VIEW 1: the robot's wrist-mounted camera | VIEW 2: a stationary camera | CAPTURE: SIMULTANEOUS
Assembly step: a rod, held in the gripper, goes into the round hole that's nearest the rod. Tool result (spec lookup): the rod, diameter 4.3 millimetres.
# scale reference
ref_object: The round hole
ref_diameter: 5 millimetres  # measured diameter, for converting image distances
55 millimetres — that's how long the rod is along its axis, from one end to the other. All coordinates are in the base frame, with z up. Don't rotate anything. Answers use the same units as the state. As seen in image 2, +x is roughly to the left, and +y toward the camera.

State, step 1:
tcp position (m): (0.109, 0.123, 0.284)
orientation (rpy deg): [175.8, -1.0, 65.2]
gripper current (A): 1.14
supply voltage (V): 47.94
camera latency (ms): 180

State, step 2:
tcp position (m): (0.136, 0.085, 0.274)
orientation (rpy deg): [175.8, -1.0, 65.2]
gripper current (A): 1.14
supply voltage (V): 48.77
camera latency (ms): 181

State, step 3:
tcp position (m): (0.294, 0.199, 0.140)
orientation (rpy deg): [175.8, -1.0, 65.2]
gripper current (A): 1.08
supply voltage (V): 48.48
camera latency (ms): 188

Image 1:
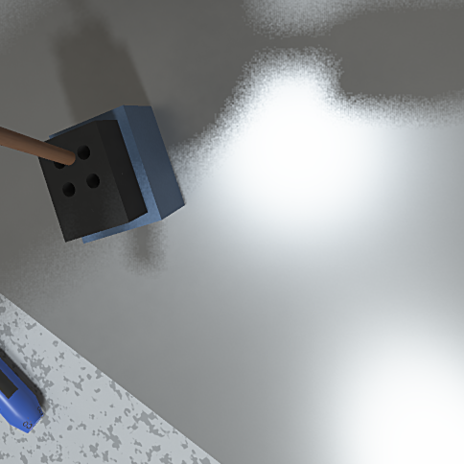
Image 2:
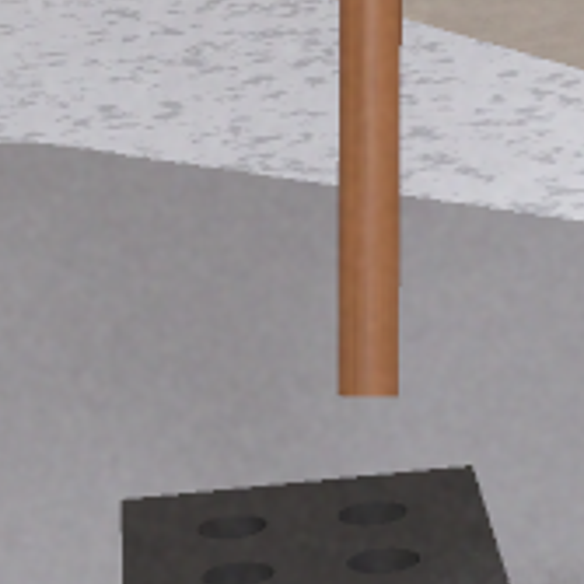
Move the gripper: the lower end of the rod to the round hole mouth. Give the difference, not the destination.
(0.000, -0.001, -0.009)
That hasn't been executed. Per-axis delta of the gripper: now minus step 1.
(0.185, 0.076, -0.144)
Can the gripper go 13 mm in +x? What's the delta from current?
(0.013, 0.000, 0.000)
